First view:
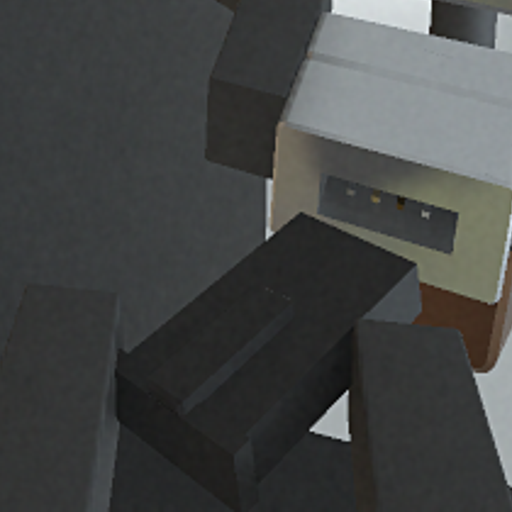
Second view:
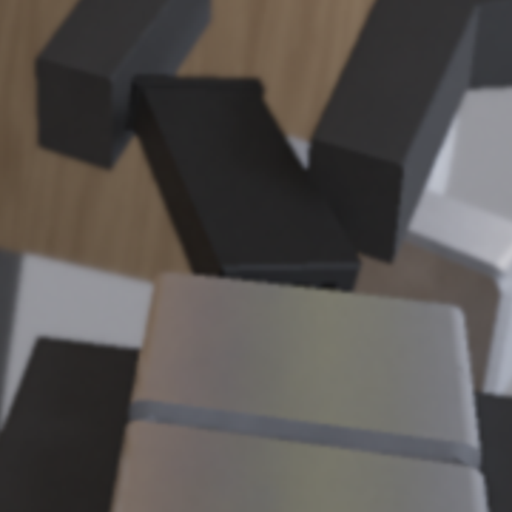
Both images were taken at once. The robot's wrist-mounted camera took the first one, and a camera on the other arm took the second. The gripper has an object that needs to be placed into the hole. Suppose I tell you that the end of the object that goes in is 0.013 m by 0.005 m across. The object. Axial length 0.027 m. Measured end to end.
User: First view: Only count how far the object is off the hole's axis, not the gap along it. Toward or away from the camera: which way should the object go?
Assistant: Toward the camera
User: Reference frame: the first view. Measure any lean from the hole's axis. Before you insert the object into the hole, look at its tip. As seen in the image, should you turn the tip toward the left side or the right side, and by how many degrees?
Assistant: The left side, 24 degrees
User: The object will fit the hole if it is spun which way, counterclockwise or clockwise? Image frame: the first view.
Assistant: clockwise
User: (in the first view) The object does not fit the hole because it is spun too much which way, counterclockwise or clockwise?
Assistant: counterclockwise
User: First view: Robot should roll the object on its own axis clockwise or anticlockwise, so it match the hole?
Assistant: clockwise
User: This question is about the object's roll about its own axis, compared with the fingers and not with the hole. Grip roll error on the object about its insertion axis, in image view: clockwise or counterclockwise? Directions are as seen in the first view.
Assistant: counterclockwise
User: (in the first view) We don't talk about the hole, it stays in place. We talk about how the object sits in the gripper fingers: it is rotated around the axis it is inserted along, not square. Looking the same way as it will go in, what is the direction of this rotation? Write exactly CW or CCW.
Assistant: CCW
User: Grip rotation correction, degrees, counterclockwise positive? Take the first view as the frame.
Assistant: -10°
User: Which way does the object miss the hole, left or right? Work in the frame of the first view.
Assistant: left
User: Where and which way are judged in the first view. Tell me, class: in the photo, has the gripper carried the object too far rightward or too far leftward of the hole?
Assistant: It has carried it too far leftward.
